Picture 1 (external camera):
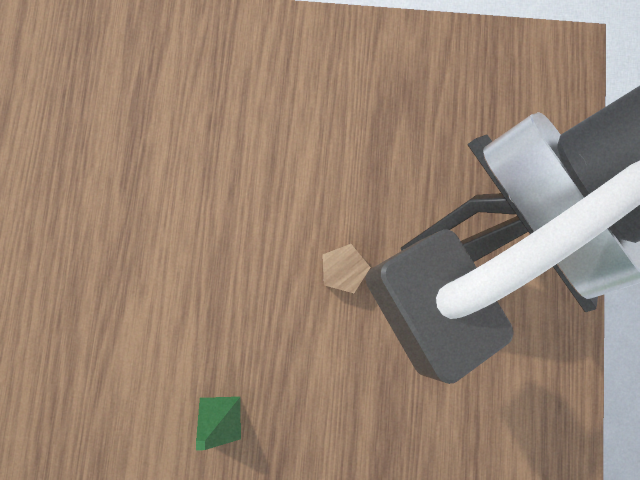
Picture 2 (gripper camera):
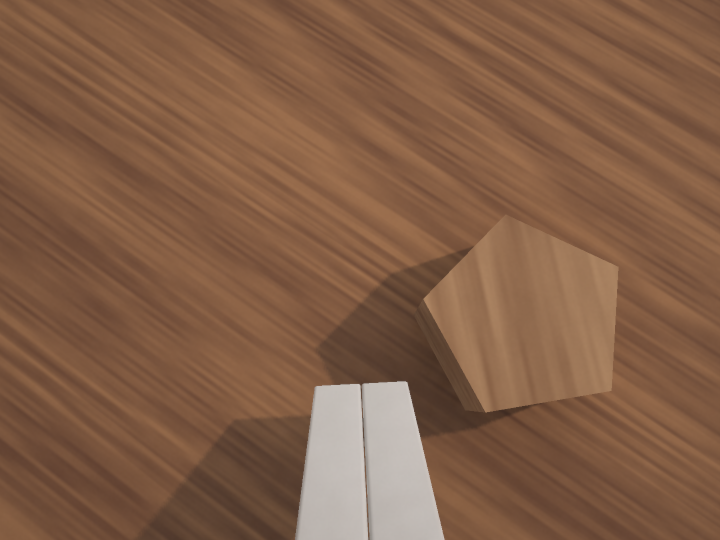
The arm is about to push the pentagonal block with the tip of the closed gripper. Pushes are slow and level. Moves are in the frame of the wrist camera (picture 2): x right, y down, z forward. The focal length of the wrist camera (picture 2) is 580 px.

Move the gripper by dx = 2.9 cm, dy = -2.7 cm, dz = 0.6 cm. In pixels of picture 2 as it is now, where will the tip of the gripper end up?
(503, 271)

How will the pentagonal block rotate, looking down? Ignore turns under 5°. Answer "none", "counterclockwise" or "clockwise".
clockwise
